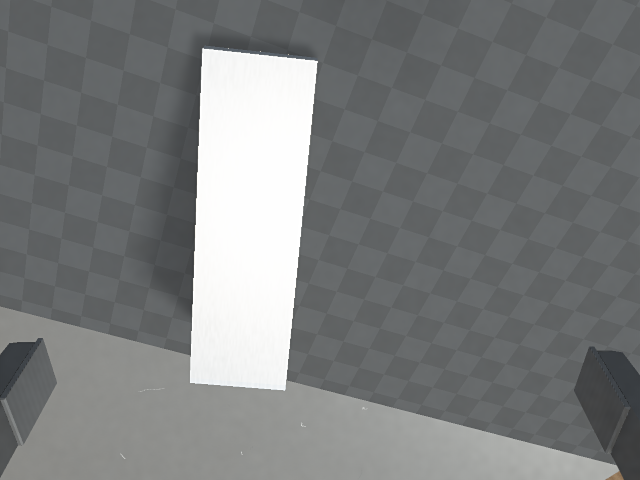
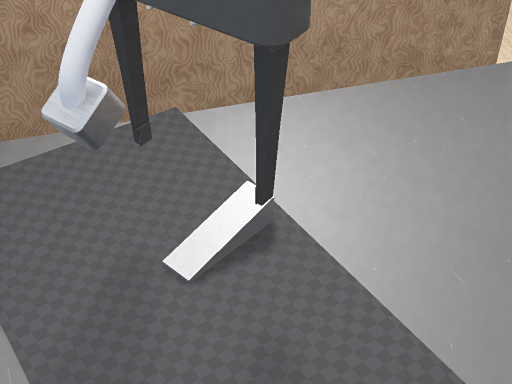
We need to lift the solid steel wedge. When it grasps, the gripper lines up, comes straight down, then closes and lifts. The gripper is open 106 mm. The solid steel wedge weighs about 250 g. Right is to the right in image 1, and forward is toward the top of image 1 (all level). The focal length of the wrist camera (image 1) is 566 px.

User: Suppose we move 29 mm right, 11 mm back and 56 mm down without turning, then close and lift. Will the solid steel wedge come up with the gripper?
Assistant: No.

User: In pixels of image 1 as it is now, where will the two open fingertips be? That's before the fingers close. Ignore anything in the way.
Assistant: [235, 253] and [595, 258]

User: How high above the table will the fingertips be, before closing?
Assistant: 0 mm
